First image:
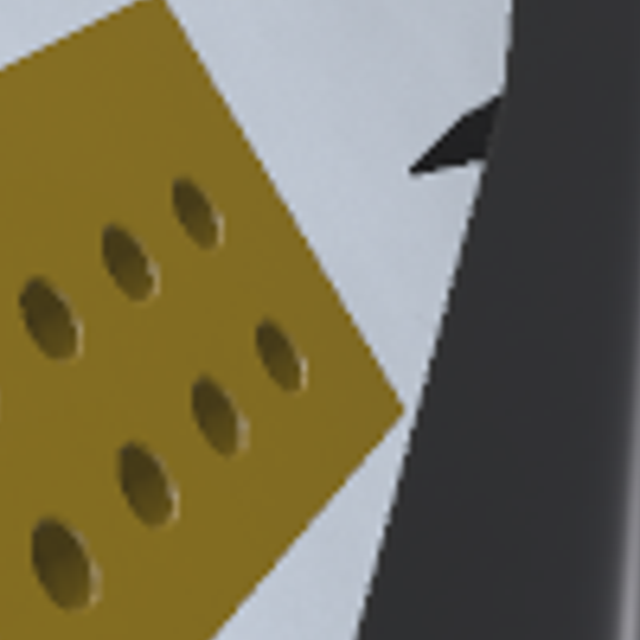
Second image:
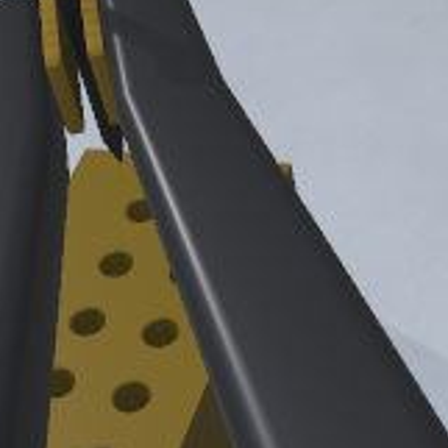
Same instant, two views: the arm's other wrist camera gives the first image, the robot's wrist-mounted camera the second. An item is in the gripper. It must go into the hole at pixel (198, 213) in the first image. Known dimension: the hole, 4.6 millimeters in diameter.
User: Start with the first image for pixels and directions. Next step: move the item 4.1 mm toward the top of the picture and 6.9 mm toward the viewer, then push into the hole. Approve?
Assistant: No. That move goes the wrong way. Shift the item 4.1 mm toward the top of the picture and 6.9 mm away from the viewer. Then guide it straight in.
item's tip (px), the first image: (411, 173)
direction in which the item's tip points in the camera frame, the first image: [-0.82, 0.50, 0.28]
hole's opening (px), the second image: (142, 209)
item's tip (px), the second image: (120, 161)
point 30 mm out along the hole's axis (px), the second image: (88, 38)
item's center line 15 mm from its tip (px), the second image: (90, 68)
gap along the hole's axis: 16.3 mm
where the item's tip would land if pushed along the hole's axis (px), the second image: (149, 250)
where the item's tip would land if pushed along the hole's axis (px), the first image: (182, 302)
